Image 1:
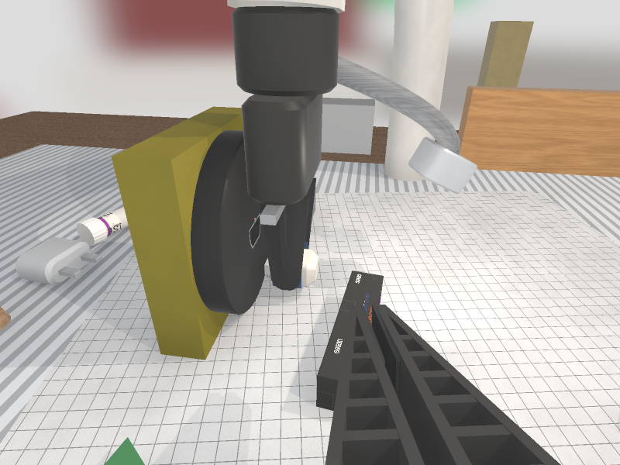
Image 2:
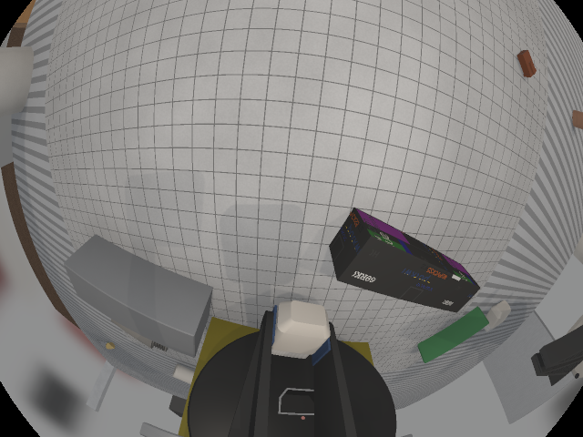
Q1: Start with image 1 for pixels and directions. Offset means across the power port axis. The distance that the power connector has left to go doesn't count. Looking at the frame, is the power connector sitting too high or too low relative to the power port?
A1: Too low
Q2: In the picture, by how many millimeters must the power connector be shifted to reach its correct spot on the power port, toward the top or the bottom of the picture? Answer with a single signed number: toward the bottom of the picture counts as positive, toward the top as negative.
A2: -22 mm
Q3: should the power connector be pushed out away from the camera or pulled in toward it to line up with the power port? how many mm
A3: pulled in toward the camera, 28 mm
